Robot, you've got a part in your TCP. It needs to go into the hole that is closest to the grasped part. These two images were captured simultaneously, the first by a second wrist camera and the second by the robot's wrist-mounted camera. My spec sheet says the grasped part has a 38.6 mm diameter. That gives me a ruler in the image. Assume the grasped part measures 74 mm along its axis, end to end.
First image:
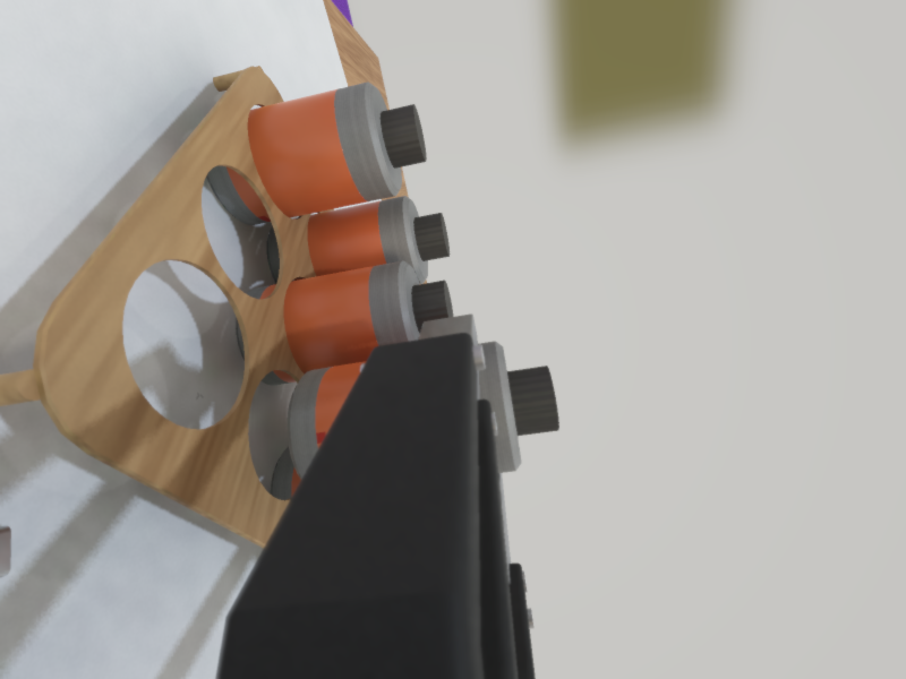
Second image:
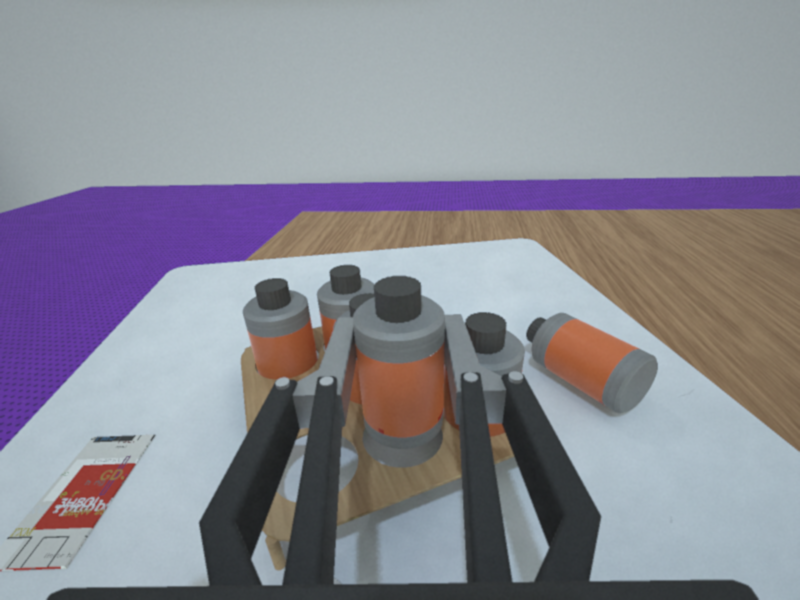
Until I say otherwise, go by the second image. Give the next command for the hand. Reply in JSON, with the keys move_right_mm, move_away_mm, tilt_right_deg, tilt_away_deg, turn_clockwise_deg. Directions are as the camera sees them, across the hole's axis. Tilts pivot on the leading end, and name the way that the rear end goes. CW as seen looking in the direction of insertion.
{"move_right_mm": -0.8, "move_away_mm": 0.4, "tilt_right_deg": 0, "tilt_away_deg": 0, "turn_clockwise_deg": 0}
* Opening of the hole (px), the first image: (287, 432)
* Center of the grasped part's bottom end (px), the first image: (315, 431)
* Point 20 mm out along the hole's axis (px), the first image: (347, 424)
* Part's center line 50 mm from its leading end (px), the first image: (471, 409)
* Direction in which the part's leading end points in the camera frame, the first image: [-0.98, 0.16, 0.12]
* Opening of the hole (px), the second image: (402, 433)
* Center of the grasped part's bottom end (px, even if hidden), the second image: (403, 420)
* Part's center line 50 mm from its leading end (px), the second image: (399, 336)
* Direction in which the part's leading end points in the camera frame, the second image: [0.04, 0.87, 0.49]
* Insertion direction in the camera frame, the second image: [0.04, 0.87, 0.49]
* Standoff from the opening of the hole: 0.94 cm
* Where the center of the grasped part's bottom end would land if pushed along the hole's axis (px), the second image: (404, 434)
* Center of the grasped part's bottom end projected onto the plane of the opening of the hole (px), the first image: (287, 435)
